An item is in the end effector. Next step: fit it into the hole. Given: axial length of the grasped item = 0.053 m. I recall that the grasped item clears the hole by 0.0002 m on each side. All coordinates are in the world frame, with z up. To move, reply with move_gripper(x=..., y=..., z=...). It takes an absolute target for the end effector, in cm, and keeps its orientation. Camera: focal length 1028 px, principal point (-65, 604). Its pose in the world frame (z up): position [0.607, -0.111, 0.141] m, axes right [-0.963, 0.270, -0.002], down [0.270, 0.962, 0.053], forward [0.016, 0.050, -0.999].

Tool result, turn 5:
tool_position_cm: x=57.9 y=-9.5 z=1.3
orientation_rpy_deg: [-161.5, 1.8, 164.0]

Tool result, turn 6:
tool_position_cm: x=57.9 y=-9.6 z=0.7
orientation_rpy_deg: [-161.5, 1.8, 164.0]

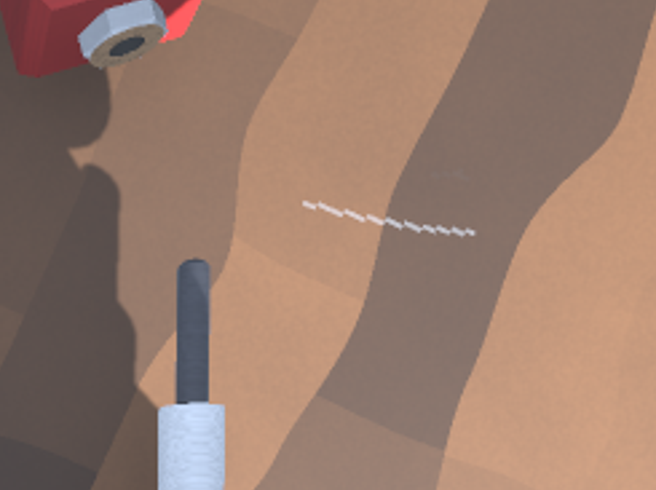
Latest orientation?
[-161.5, 1.8, 164.0]
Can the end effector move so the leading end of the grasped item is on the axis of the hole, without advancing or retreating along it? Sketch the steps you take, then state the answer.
Now at x=57.9 y=-9.6 z=0.7
Move by x=0.1 y=0.0 z=0.1
x: 57.9 + 0.1 = 58.0
y: -9.6 + 0.0 = -9.6
z: 0.7 + 0.1 = 0.8
=> move_gripper(x=58.0, y=-9.6, z=0.8)
